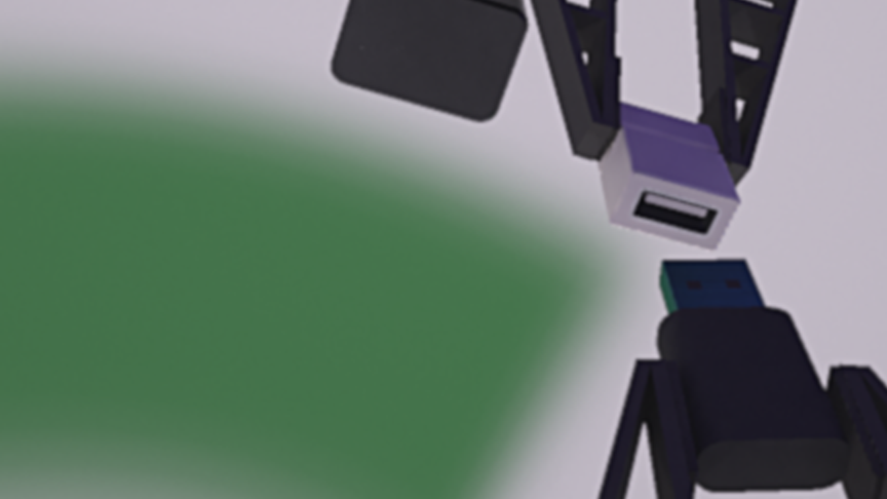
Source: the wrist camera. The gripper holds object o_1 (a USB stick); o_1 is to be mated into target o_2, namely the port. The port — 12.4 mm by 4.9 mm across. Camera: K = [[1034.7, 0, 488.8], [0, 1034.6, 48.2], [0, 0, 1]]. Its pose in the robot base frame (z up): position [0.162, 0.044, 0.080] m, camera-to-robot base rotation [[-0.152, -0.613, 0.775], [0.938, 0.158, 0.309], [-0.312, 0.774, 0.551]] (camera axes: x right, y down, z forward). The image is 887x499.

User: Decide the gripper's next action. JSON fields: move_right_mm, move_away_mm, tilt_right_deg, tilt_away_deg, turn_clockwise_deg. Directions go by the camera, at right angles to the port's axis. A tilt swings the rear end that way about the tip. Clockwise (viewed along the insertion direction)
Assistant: {"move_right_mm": -1.2, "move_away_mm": -0.8, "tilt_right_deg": -2, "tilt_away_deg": -2, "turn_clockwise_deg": 17}
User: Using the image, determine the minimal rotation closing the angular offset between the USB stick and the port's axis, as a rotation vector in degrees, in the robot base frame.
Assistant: [0, -1, 2]
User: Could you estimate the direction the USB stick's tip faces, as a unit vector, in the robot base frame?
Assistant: [0.97, 0.16, 0.16]
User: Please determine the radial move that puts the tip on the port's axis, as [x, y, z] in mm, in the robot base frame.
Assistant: [0.3, -1.4, 0.0]
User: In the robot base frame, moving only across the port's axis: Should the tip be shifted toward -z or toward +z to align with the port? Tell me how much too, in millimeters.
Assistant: 0.0 mm
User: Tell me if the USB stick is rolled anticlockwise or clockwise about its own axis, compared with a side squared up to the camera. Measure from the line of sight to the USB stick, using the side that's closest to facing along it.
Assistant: Clockwise
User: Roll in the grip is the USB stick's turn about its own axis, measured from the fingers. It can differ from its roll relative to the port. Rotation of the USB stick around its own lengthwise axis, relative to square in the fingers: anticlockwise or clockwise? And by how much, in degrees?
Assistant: 0°
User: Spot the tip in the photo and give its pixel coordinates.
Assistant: [701, 270]
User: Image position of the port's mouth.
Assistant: [675, 212]
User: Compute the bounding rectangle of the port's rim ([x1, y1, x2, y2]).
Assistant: [630, 189, 719, 235]
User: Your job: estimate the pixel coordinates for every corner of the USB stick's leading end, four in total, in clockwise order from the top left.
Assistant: [660, 258], [746, 257], [742, 282], [657, 284]
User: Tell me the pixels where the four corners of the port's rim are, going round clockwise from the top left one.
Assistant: [643, 189], [719, 210], [706, 235], [630, 215]
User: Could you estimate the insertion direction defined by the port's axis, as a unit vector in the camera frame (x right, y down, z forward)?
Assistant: [-0.01, -0.43, 0.90]
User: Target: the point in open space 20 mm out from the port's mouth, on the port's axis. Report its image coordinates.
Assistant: [701, 298]
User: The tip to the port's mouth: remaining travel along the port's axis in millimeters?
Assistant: 13.5 mm
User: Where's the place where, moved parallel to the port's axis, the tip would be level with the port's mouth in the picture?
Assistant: [684, 215]
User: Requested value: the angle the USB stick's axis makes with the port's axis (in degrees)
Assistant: 2
